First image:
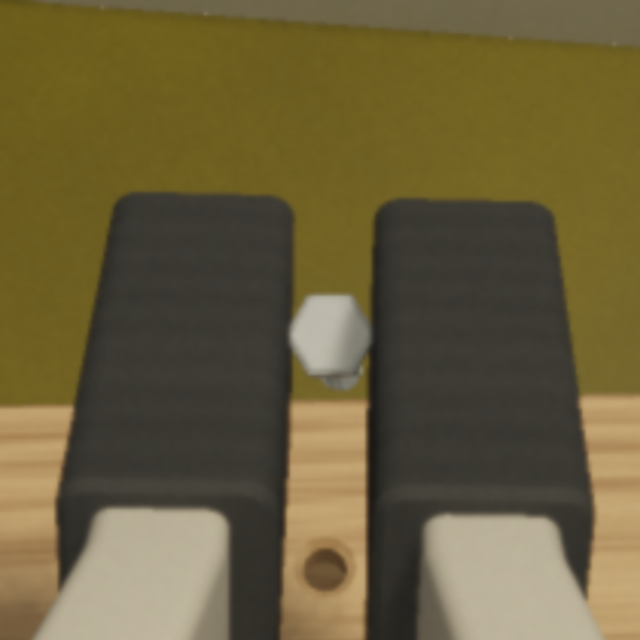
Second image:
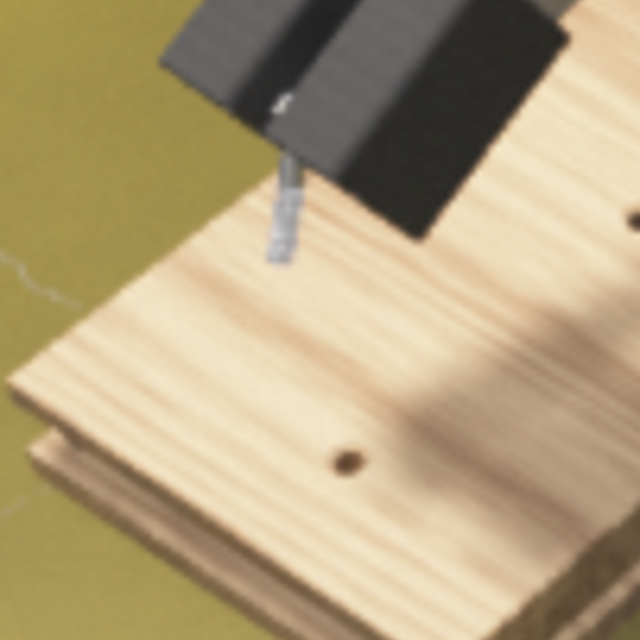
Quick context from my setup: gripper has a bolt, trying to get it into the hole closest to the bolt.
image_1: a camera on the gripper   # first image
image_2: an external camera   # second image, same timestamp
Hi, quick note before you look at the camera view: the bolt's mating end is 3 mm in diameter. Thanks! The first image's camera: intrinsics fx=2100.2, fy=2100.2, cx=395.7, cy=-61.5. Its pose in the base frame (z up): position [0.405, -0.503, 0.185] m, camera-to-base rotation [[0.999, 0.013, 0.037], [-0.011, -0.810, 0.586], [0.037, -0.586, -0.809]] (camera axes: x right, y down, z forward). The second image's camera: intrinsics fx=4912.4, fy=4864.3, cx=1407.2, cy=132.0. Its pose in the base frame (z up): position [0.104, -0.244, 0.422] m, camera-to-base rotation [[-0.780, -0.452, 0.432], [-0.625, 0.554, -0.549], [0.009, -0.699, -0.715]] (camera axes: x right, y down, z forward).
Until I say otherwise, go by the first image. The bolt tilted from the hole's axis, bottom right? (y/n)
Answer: Yes
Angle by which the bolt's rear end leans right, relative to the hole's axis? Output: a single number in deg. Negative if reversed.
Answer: -2
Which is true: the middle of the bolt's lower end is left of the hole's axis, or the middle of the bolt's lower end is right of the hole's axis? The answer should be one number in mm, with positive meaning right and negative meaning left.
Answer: +0.7
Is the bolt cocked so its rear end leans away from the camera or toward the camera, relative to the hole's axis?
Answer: Toward
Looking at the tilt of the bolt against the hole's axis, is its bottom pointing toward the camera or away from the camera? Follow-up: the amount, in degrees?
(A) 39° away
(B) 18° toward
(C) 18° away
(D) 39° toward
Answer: C
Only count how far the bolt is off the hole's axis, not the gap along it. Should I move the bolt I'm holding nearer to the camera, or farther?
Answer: I should move it nearer.
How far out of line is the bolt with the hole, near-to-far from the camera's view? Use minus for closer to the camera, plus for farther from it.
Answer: +2.3 mm
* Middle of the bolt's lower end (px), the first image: [340, 369]
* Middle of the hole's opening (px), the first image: [325, 567]
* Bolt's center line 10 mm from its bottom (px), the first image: [335, 352]
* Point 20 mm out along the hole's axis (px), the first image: [327, 473]
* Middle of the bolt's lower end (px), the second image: [280, 260]
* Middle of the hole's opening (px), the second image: [348, 459]
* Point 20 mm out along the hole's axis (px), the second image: [320, 336]
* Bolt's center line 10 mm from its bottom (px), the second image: [291, 182]
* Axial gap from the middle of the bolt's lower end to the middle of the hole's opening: 33.4 mm
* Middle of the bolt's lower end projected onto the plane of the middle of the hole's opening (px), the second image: [328, 468]
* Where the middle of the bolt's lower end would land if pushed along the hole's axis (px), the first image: [333, 540]
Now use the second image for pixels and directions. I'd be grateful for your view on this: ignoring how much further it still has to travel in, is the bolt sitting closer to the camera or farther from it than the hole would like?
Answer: closer
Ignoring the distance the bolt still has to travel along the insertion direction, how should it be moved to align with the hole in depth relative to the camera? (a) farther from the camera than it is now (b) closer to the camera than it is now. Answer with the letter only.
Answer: a
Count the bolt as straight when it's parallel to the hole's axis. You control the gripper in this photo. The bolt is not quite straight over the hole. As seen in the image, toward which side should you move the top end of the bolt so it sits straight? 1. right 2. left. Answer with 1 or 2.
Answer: 2
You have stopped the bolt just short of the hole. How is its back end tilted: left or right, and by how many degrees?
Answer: Right, 17°
